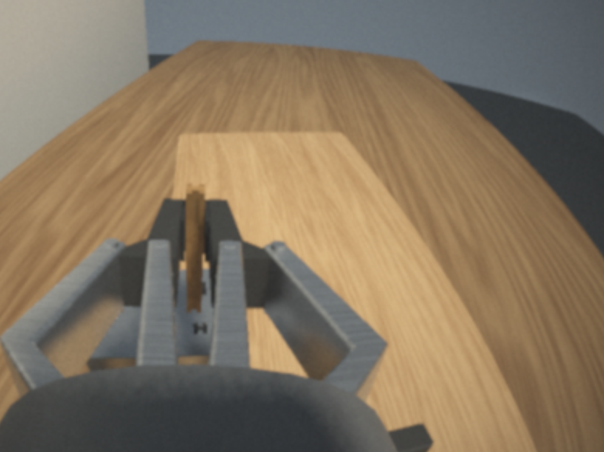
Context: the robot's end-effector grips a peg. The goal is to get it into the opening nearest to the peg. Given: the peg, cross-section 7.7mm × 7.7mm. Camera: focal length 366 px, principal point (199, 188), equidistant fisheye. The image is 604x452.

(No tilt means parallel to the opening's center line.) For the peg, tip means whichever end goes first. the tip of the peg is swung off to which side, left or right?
left

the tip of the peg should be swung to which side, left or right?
right

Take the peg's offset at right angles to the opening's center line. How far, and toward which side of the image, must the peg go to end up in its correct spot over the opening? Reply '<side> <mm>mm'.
right 2.9mm
